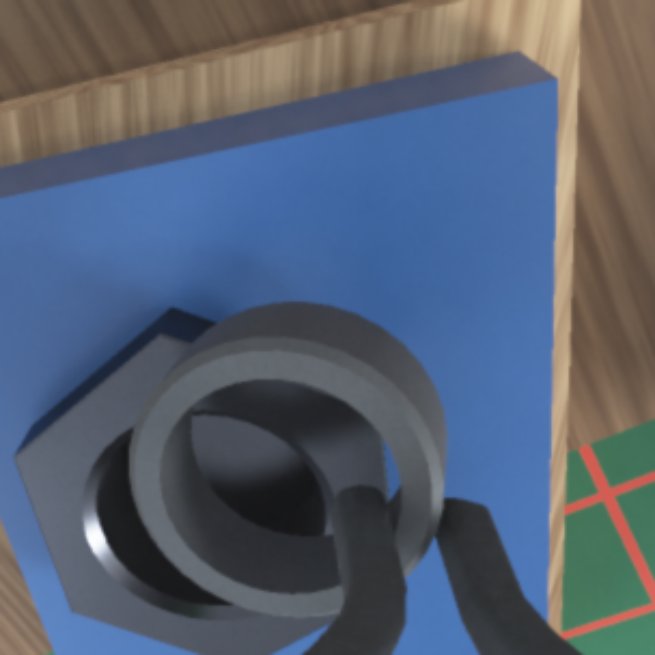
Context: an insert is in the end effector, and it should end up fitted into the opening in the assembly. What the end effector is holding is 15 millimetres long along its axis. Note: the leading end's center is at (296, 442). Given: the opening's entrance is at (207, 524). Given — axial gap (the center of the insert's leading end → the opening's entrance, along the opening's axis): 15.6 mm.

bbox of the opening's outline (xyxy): [94, 421, 326, 612]
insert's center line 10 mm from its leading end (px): (282, 476)
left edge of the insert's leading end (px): (160, 415)
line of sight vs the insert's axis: 28 degrees
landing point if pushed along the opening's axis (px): (299, 391)
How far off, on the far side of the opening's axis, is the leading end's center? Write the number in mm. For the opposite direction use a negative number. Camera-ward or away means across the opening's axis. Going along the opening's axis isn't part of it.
-27.2
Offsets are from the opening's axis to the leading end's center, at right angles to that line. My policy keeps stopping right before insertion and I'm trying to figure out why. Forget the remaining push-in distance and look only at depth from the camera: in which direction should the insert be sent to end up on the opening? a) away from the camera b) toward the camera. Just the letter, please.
a
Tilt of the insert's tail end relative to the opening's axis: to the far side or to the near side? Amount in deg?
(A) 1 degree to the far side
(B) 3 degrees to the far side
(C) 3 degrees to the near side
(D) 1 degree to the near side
C
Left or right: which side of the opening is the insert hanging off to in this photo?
right
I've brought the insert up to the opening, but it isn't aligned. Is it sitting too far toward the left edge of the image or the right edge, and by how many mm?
The right edge, 11.7 mm
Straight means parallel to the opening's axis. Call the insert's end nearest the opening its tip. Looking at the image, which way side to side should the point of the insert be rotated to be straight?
Left
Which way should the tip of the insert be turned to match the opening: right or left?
Left
